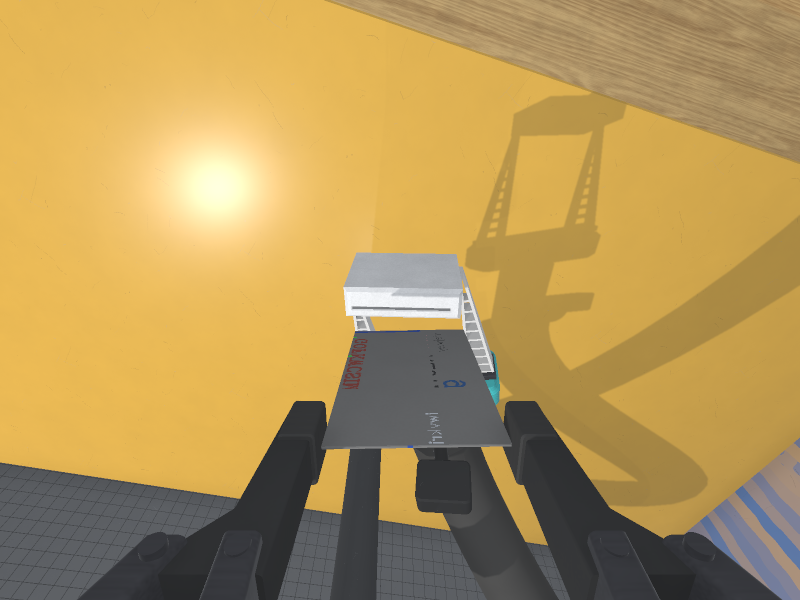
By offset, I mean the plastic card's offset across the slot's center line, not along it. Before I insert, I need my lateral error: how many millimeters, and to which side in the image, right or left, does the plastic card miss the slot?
5.0 mm, right
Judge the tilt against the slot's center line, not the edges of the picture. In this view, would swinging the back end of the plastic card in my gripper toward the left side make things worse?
No
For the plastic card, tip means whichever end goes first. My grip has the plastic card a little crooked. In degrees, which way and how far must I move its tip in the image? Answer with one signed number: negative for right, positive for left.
-2°
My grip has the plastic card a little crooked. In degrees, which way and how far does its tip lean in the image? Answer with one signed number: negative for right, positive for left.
2°
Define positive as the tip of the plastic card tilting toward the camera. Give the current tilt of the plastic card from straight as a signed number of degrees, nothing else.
-13
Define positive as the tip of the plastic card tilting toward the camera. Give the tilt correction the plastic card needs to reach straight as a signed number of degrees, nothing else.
13
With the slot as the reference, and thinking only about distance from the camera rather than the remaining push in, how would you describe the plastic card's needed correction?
Further from the camera
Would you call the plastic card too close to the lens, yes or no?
Yes
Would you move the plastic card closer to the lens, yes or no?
No
